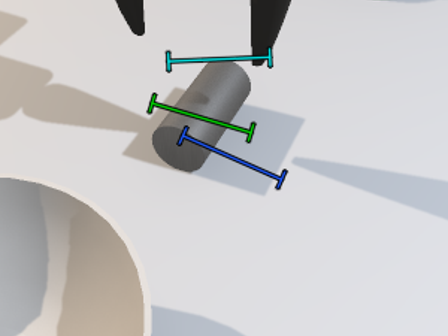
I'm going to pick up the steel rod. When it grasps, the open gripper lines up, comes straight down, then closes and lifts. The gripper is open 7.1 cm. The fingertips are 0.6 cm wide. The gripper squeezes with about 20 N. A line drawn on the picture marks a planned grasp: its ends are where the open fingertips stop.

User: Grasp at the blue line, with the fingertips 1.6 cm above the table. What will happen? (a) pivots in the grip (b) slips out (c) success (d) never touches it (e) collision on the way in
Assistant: e
